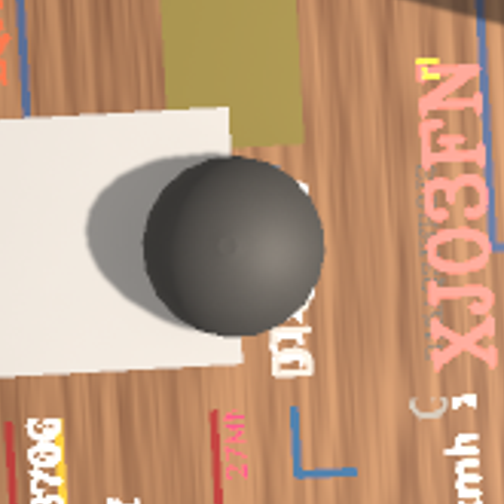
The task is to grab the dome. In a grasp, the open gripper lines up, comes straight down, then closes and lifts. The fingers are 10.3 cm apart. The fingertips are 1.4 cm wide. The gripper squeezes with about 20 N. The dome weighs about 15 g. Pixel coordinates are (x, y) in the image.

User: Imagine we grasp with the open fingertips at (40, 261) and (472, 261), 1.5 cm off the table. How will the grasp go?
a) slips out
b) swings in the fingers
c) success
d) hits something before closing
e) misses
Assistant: a
